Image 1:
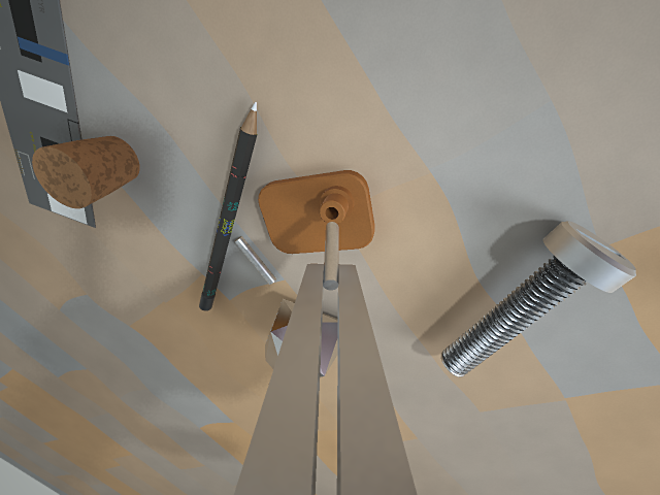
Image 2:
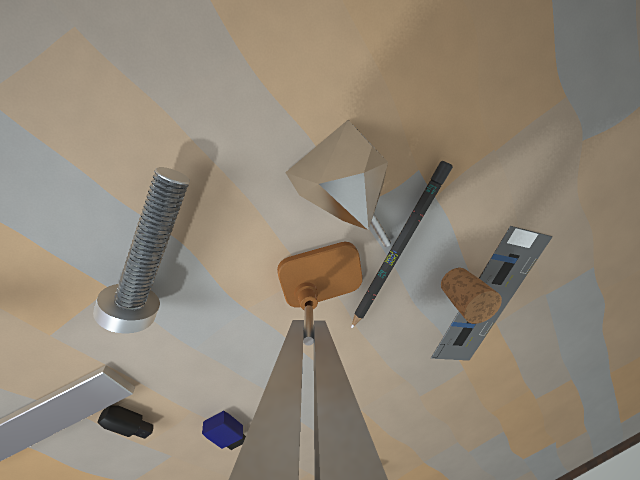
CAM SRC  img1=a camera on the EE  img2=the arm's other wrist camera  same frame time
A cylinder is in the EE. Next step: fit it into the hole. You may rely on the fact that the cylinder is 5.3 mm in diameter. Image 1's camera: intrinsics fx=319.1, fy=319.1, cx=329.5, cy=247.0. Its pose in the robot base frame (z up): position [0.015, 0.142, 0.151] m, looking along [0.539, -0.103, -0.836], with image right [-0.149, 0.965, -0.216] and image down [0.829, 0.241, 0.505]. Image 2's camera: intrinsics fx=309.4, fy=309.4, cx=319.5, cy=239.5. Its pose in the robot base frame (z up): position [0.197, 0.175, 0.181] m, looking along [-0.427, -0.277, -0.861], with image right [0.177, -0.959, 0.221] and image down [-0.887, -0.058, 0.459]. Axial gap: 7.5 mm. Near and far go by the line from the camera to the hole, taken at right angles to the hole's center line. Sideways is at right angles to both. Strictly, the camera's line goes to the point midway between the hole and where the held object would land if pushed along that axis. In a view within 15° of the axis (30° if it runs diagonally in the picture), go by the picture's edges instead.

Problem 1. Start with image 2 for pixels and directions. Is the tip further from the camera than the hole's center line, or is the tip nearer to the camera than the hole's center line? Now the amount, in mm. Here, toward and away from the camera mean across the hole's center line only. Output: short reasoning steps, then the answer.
Image 2: tip at (308, 309), hole at (309, 304)
Image 1: tip at (332, 226), hole at (331, 213)
Let g be the gap along the axis, d the offset away from image 2's camera, and s the offset to the right in image 2
s ≈ -1.1 mm
In image 2 it looks 2.7 mm out along the axis: 0.65 g + 0.76 d = 2.7
In image 1 it looks 4.9 mm out along the axis: 0.46 g - 0.7 d + 0.54 s = 4.9
Solving: g = 7.5 mm, d = -2.9 mm
Answer: 2.9 mm nearer
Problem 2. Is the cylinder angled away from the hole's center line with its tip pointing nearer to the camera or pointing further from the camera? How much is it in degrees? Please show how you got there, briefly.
If it were straight, the cylinder would be seen about 42° from end-on
It's seen about 30° from end-on
Its back end leans 42 - 30 = 12° nearer to the camera, so its tip points further from the camera
Answer: 12° further
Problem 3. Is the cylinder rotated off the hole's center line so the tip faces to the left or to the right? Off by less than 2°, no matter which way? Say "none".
Right
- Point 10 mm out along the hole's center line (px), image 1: (326, 223)
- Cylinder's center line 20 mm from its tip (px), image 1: (331, 260)
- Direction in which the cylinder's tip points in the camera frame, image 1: [0.02, -0.66, 0.75]
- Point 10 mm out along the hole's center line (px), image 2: (312, 314)
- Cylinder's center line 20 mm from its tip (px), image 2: (308, 328)
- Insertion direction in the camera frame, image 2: [-0.22, -0.46, 0.86]
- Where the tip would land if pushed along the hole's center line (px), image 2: (306, 301)
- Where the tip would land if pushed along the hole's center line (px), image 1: (335, 219)
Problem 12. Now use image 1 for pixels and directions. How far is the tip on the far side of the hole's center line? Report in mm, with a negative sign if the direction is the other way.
1.7
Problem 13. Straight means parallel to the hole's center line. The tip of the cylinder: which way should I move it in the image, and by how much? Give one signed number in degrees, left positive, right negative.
-14°
